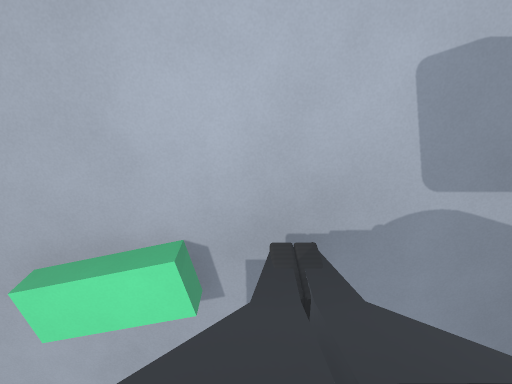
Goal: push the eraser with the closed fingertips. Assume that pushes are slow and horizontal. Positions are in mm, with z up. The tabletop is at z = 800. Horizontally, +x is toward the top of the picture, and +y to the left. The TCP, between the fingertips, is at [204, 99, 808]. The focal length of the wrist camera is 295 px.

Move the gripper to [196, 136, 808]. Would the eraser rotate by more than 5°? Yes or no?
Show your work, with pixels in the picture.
The push goes from [292, 262] to [180, 283].
In the picture, it goes mostly left.
The center of mass is at [112, 292]. Projected to the push's height, it's at [109, 296].
The push's line passes through the center of mass.
Pushing left, through the center of mass, slides it with almost no turn.
Answer: No

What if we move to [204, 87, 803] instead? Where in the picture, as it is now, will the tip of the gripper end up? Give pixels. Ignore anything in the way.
[324, 253]

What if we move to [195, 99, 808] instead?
[290, 283]
